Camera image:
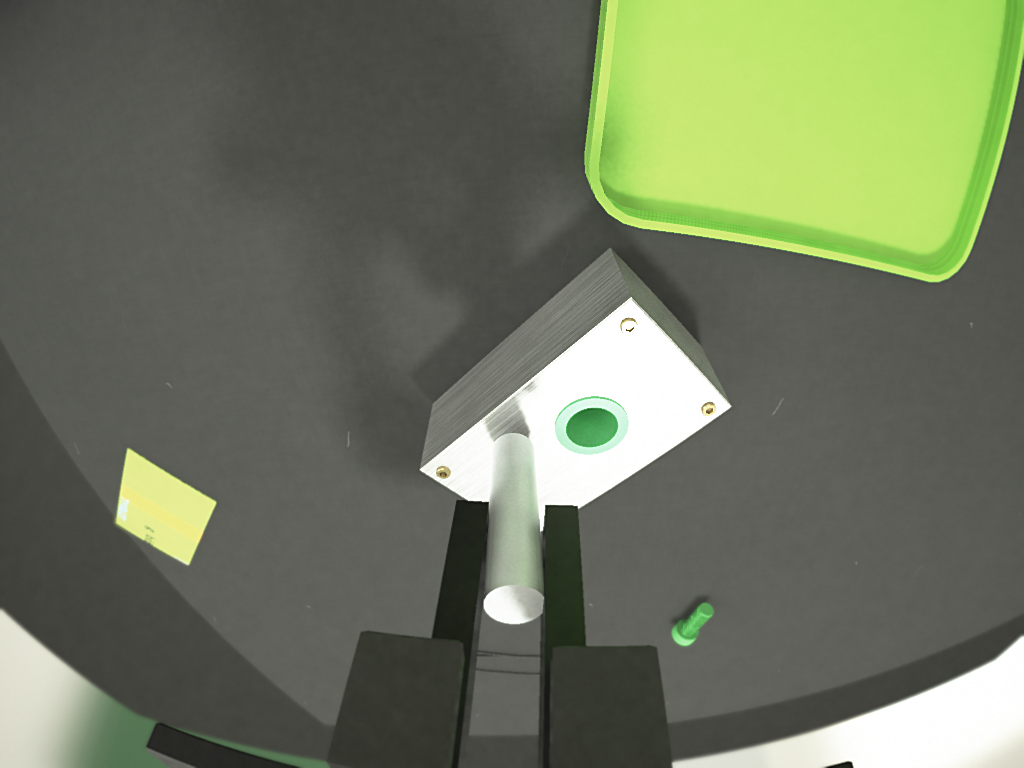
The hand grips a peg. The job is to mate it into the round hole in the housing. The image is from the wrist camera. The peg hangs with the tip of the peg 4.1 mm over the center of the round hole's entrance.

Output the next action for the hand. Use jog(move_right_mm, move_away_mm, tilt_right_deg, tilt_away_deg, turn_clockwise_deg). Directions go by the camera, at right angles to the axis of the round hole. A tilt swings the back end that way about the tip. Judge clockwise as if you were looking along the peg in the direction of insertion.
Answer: jog(23.1, -2.9, -2, 10, 0)

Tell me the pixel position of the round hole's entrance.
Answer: (592, 428)

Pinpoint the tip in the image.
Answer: (513, 451)

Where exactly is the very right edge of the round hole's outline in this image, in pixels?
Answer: (618, 425)

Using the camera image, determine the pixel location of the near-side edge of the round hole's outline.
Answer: (591, 407)

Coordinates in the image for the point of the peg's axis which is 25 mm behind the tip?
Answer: (513, 506)

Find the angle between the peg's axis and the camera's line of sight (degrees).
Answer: 33

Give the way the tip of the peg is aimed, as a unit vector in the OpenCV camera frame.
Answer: [0.00, -0.43, 0.90]

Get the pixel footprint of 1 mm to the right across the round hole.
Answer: 3.4

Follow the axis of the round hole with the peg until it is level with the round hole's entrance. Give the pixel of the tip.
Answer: (513, 441)

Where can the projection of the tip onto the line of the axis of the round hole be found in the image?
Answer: (593, 437)
